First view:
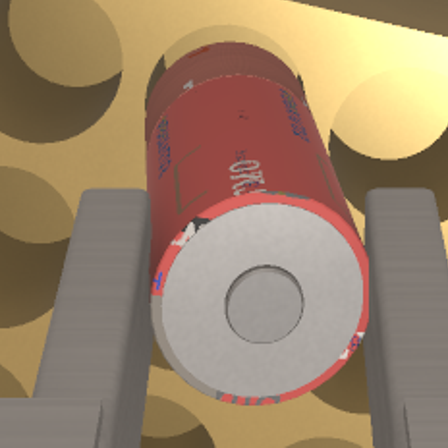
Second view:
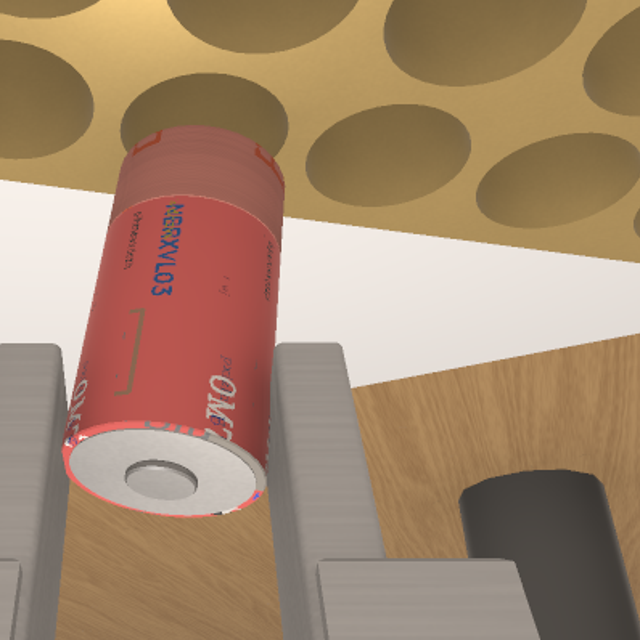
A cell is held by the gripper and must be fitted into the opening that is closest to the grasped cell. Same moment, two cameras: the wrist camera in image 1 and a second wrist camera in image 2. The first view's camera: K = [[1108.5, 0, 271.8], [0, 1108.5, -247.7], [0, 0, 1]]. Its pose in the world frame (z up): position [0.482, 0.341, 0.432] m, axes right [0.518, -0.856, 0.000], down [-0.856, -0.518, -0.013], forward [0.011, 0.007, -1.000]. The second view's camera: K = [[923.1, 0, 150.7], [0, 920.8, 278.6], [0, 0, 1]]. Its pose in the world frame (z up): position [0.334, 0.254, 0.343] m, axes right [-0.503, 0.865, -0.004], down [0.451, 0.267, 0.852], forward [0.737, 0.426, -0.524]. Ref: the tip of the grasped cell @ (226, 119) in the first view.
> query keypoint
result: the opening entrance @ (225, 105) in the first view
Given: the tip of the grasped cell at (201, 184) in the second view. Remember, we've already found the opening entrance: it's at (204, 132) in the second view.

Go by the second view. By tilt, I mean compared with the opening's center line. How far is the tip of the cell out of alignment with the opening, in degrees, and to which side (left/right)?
7 degrees, right

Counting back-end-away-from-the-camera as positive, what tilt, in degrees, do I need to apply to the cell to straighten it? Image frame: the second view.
6 degrees

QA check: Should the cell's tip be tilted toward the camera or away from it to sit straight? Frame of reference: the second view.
The tip should be tilted 6° toward the camera.

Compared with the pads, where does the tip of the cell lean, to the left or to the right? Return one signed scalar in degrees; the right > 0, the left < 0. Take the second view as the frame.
7

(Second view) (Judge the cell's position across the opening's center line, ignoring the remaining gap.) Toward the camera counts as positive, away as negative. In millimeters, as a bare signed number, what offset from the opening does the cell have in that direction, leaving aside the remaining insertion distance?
-0.7

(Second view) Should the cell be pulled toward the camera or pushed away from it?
pulled

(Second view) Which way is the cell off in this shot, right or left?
It's off to the left.
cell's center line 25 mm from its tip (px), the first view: (242, 195)
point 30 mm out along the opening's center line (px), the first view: (216, 169)
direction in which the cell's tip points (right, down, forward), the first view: [-0.13, -0.09, 0.99]
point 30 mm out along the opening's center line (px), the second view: (209, 291)
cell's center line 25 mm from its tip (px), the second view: (184, 313)
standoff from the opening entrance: 10.0 mm
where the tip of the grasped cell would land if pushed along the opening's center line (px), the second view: (200, 135)
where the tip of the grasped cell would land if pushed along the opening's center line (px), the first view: (229, 101)
